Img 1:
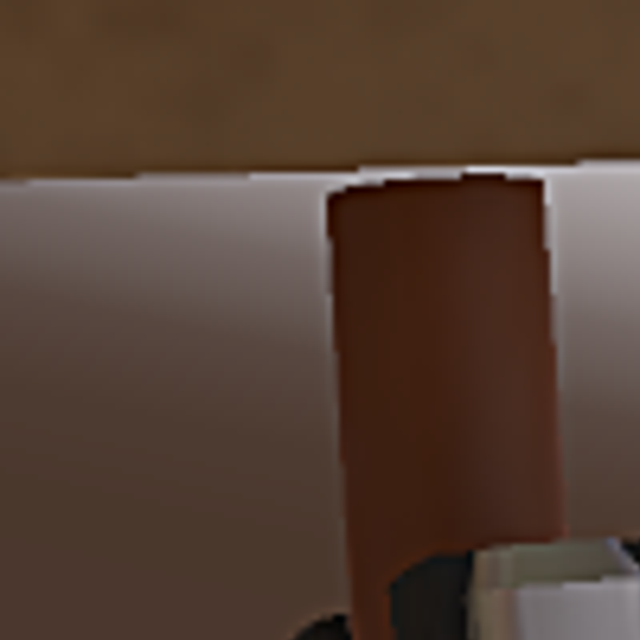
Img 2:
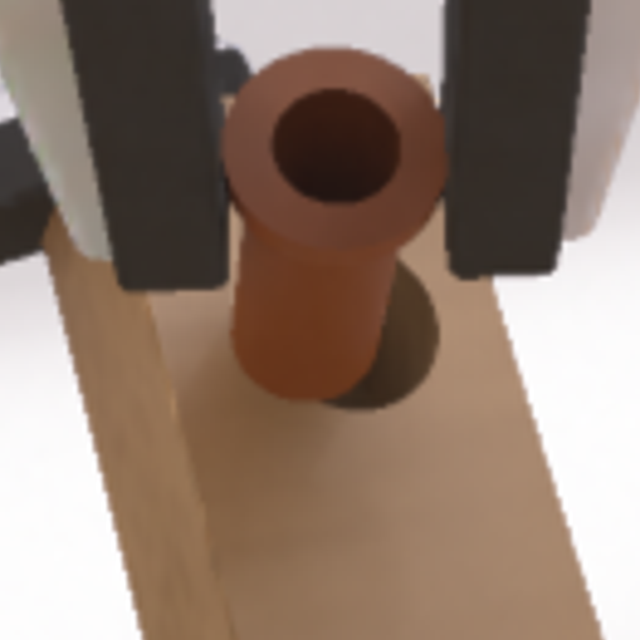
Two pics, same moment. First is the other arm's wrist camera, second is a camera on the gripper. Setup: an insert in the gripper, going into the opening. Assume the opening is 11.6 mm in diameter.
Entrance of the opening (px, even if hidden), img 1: (449, 152)
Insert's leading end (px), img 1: (435, 189)
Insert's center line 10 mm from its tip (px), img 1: (450, 435)
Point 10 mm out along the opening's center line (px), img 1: (455, 390)
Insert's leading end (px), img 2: (304, 333)
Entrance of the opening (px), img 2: (349, 323)
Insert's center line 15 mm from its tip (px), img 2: (323, 224)
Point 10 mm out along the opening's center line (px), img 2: (395, 252)
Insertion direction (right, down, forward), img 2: [-0.31, 0.46, 0.83]
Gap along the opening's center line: 1.3 mm
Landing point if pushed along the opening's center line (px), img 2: (299, 342)
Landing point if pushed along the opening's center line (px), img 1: (434, 157)

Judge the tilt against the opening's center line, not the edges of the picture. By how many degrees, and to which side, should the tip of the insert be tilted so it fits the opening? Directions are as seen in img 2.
11° to the left

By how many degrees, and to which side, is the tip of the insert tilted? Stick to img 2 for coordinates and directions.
11° to the right

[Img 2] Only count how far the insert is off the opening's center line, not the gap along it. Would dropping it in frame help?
No

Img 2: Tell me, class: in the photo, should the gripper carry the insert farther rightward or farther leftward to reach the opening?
It should carry it farther rightward.

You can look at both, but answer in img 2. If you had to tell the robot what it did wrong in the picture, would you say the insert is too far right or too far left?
I'd say it's too far left.

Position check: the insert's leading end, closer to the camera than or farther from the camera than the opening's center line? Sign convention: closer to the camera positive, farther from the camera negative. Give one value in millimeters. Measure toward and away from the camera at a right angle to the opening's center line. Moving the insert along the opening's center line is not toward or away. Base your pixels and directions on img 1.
+3.6
